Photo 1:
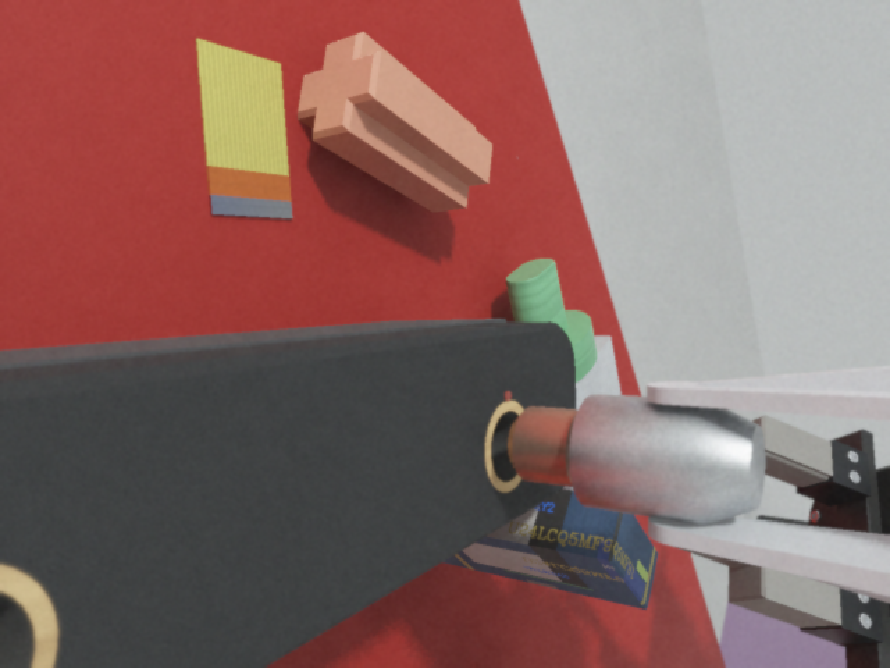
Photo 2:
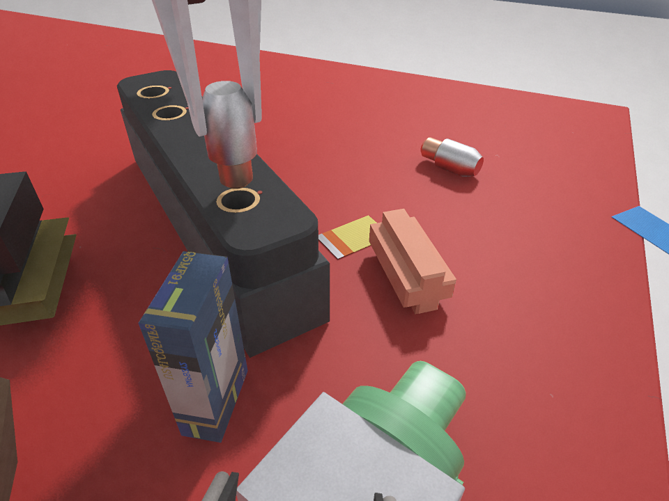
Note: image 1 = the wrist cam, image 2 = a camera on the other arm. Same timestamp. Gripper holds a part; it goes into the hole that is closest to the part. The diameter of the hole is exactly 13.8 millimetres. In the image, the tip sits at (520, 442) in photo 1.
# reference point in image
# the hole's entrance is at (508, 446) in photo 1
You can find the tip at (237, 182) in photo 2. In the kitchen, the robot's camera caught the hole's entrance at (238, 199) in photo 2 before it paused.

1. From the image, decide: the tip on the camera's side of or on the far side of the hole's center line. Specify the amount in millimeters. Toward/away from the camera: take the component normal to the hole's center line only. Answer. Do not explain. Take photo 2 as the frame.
far side, 5 mm
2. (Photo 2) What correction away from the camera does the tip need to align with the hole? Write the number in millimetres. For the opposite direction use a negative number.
-5
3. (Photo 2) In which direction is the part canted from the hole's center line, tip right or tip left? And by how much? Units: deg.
0°
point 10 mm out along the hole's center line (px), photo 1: (556, 450)
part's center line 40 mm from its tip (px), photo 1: (757, 467)
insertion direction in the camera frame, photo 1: [-0.82, 0.00, 0.57]
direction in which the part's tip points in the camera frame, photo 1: [-0.82, 0.00, 0.57]
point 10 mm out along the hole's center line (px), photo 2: (235, 178)
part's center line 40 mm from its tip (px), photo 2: (223, 88)
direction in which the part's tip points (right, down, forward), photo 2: [0.00, 0.75, 0.66]
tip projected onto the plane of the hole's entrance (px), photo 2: (238, 192)
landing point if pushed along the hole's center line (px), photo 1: (496, 440)
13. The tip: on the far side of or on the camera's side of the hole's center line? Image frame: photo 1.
camera's side
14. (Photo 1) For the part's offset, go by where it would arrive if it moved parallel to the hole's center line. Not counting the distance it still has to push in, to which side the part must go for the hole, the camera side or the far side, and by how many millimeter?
To the far side, 5 mm.
